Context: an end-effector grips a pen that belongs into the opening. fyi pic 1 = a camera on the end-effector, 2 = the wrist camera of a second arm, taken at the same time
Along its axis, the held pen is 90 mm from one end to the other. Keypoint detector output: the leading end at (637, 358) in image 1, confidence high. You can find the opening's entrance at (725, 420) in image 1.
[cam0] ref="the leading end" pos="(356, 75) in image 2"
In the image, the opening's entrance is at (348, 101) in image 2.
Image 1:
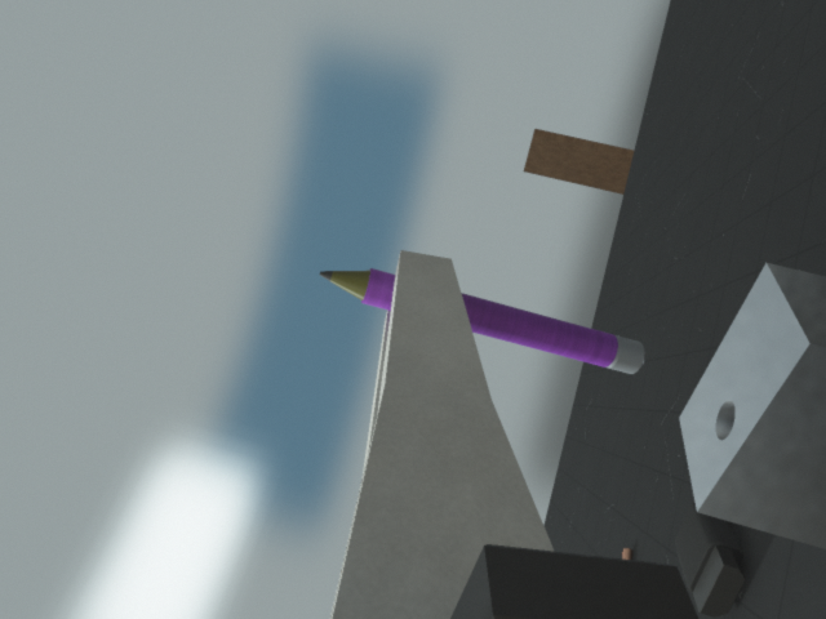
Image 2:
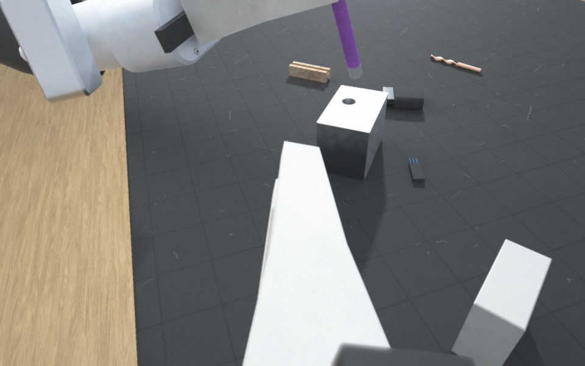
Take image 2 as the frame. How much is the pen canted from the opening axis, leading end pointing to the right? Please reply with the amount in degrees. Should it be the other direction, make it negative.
16
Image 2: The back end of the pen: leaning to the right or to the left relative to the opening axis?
Left
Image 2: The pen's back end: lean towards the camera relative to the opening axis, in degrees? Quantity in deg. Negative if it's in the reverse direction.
6
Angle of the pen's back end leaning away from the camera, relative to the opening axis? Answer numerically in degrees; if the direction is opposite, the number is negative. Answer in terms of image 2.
-6
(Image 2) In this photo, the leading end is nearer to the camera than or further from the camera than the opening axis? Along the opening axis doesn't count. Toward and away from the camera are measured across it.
Nearer
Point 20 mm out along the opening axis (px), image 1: (650, 400)
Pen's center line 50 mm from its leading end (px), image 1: (468, 313)
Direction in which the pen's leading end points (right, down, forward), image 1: [0.95, 0.25, 0.18]
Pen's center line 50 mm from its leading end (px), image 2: (339, 7)
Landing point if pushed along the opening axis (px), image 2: (353, 107)
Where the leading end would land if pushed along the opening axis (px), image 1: (733, 383)
